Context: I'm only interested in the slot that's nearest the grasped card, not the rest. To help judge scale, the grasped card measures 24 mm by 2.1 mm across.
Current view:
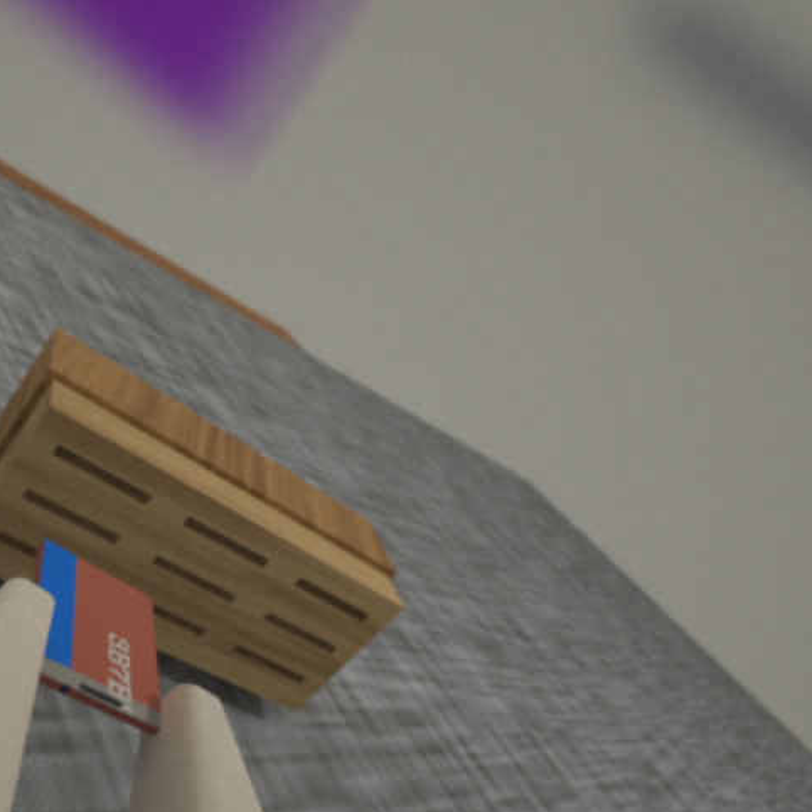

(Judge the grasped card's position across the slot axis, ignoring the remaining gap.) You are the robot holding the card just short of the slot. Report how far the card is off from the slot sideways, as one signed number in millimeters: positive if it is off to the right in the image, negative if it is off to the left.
-1.3 mm
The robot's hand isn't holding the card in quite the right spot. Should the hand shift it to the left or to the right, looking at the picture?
It should shift it to the right.
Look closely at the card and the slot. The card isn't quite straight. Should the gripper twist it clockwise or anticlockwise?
anticlockwise
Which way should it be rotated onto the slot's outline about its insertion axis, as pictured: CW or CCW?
CCW
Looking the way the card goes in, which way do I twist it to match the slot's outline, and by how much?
Counterclockwise, 4°
